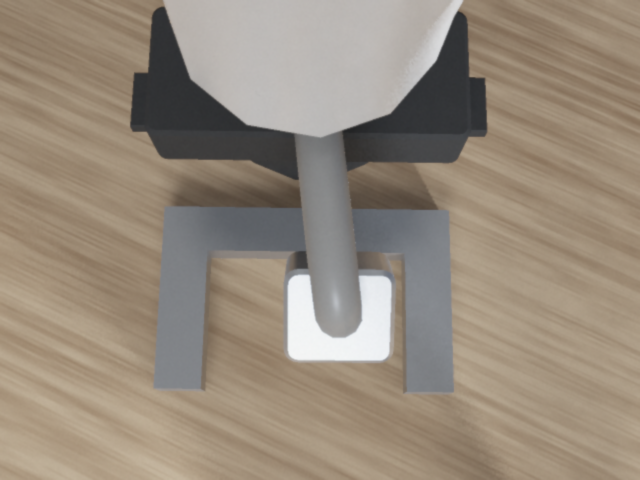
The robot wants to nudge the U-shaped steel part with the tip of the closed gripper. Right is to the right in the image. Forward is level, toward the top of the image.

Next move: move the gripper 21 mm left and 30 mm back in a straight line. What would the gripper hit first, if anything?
The U-shaped steel part
